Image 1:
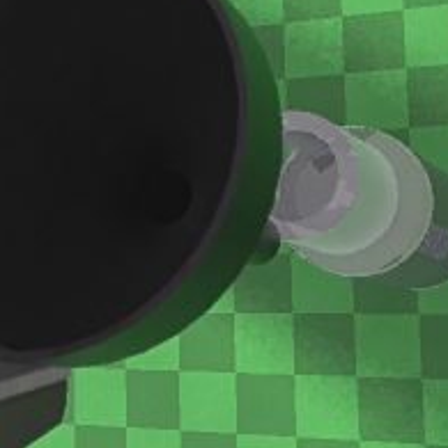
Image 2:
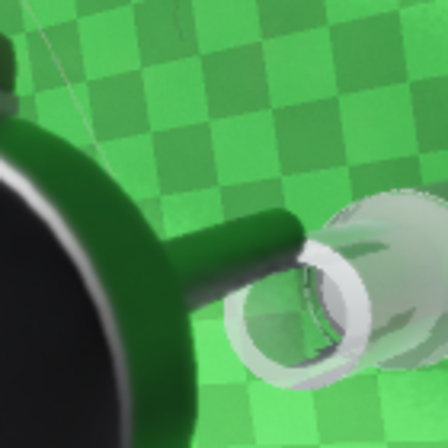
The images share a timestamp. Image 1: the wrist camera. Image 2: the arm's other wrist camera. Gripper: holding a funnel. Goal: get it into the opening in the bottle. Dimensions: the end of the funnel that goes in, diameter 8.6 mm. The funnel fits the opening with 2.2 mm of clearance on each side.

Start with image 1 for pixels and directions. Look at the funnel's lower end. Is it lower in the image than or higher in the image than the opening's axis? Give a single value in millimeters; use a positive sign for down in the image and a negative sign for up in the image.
10.2

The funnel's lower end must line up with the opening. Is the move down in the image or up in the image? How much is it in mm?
10.2 mm up

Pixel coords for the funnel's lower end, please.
(255, 240)

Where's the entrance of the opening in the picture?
(291, 175)

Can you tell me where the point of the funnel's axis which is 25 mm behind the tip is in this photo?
(192, 210)

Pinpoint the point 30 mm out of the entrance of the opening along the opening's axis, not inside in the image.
(221, 144)

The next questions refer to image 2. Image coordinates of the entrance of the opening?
(294, 314)

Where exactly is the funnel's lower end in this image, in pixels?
(277, 237)

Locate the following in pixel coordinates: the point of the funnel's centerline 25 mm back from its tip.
(173, 278)

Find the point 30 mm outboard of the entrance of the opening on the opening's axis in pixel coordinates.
(176, 354)

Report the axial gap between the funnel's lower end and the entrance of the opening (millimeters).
8.1

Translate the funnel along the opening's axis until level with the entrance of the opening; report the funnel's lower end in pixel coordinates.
(306, 231)

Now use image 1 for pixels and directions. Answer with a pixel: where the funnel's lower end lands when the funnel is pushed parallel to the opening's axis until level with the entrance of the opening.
(273, 245)

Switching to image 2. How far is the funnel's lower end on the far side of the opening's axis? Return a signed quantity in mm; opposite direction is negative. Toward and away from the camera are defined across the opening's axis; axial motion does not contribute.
-4.4

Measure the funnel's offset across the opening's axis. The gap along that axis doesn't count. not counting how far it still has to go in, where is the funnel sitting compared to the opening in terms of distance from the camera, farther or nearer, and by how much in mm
nearer, 4.4 mm
